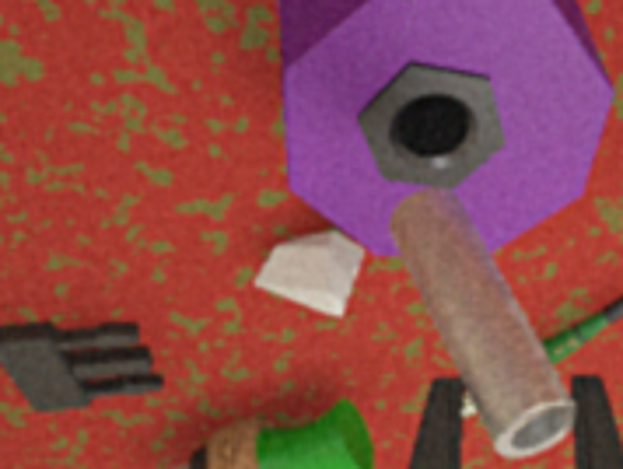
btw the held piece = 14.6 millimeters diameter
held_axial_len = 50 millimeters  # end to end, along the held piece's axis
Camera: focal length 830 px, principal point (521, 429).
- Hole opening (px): (434, 132)
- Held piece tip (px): (425, 218)
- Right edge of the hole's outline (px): (470, 125)
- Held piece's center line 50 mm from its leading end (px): (537, 430)
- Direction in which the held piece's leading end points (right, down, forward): [-0.41, -0.79, 0.45]
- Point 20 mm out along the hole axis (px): (448, 199)
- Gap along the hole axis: 2.43 cm
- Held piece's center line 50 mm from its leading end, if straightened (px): (468, 441)
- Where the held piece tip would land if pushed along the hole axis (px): (410, 135)
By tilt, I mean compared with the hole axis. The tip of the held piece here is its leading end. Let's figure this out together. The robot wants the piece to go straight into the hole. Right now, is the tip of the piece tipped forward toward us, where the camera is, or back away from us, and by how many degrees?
Forward toward us, 4 degrees.
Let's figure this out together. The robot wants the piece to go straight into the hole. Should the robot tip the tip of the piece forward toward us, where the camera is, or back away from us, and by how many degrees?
Back away from us, 4 degrees.
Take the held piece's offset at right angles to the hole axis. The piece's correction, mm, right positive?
4.9 mm
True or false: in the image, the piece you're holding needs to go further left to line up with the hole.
False
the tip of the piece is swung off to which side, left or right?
left
